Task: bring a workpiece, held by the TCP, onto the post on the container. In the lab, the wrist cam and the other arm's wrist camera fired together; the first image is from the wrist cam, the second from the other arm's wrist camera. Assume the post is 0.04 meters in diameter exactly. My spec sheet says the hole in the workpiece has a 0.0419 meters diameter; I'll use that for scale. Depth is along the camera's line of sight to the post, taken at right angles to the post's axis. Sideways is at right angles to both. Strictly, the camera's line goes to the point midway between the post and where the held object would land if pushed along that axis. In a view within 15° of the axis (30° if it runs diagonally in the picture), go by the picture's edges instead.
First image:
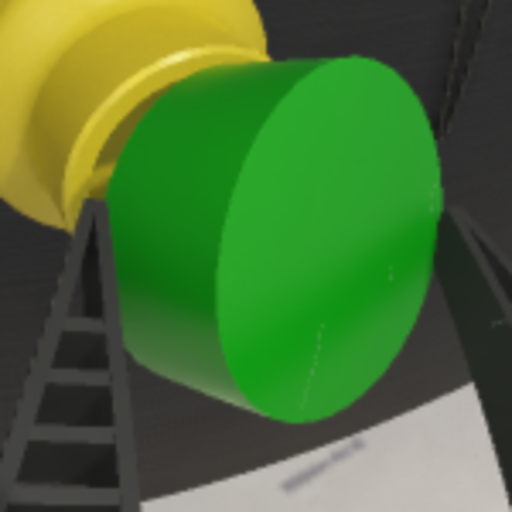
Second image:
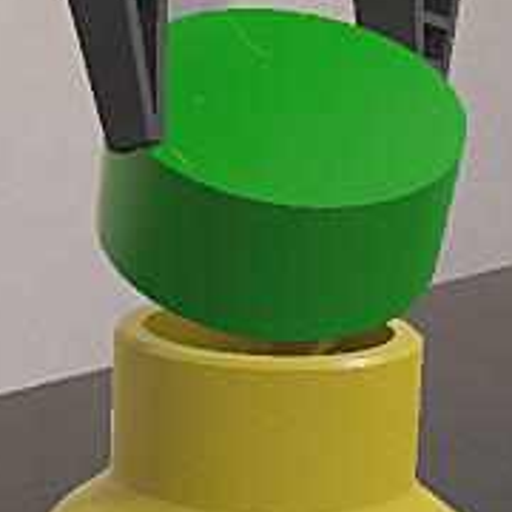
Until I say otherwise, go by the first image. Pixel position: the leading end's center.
[228, 224]
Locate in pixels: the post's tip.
[194, 173]
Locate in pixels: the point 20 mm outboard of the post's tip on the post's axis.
[260, 246]
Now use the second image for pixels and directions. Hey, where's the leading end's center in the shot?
[266, 231]
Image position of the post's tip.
[268, 326]
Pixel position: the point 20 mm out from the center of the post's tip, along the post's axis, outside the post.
[274, 174]
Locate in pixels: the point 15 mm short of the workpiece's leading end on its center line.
[282, 135]
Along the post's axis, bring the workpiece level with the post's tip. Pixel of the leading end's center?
[263, 324]
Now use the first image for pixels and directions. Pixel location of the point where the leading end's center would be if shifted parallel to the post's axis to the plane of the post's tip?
[190, 181]
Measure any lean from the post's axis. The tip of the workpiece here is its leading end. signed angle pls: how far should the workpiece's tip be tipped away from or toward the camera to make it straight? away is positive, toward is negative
-5°
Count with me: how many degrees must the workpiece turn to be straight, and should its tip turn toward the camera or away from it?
5 degrees, toward the camera.
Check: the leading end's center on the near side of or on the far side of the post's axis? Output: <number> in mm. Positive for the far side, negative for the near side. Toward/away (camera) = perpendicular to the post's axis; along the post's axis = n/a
1
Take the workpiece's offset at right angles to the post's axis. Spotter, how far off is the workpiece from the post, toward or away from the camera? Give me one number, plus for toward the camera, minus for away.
-1 mm
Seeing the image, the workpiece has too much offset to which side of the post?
The left
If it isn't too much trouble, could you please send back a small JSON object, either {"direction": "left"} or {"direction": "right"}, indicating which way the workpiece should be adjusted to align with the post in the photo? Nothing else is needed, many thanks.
{"direction": "right"}
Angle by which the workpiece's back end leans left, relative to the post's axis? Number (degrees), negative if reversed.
-27
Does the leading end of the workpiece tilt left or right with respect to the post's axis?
left
